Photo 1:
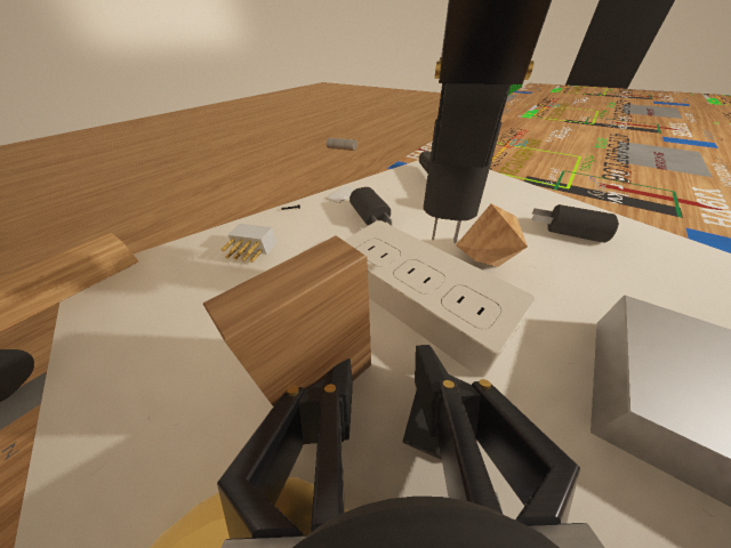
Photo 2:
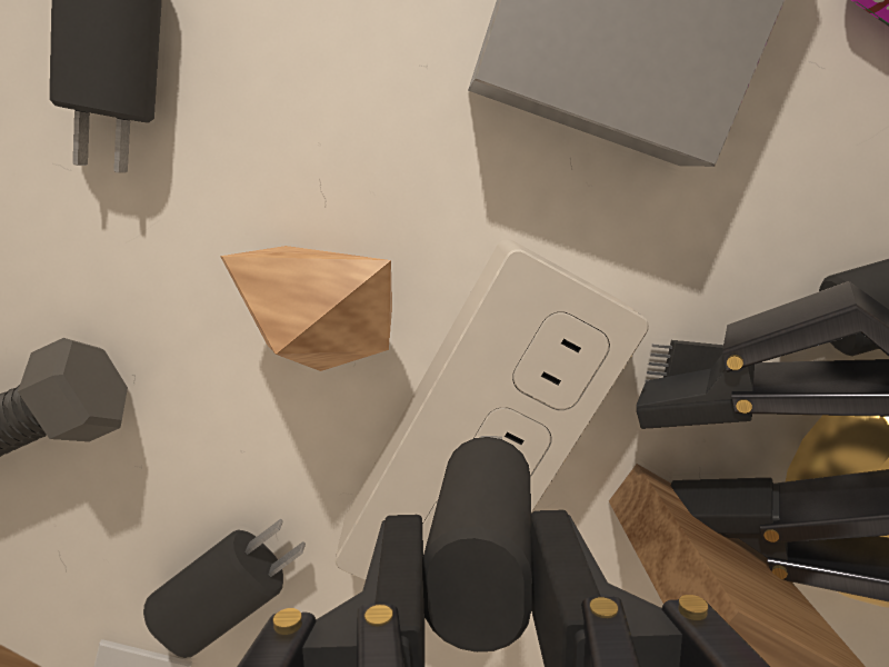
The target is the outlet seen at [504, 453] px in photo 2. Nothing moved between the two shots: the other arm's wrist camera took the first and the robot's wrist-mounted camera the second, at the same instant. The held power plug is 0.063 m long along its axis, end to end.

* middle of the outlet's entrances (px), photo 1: [418, 275]
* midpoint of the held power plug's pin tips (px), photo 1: [443, 239]
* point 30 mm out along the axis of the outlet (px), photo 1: [424, 237]
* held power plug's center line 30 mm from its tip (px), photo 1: [454, 189]
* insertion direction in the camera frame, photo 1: [0.02, 0.73, 0.69]
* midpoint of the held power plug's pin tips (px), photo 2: [491, 457]
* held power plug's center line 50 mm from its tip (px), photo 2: [479, 557]
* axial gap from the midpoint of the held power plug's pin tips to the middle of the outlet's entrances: 25.4 mm
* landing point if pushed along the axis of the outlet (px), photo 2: [484, 423]
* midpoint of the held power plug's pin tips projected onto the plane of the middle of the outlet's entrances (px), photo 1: [437, 271]
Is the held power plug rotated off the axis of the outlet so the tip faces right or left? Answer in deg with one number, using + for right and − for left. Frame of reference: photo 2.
+8
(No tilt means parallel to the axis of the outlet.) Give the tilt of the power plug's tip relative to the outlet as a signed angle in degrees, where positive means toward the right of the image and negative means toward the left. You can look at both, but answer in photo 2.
+8°
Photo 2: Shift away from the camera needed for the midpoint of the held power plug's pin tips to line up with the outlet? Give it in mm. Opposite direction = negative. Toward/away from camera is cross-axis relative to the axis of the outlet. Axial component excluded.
+12.6
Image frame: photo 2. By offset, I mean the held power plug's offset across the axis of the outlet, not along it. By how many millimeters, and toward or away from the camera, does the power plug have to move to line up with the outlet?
12.6 mm away from the camera.
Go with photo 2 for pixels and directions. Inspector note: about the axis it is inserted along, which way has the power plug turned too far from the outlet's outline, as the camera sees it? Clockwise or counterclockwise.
counterclockwise
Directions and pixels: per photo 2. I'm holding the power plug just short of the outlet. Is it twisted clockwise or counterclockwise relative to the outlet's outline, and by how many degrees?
Counterclockwise, 30 degrees.
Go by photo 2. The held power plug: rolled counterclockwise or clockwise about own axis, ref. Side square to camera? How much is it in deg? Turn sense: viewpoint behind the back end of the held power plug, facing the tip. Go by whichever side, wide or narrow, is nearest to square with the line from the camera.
counterclockwise, 6 deg
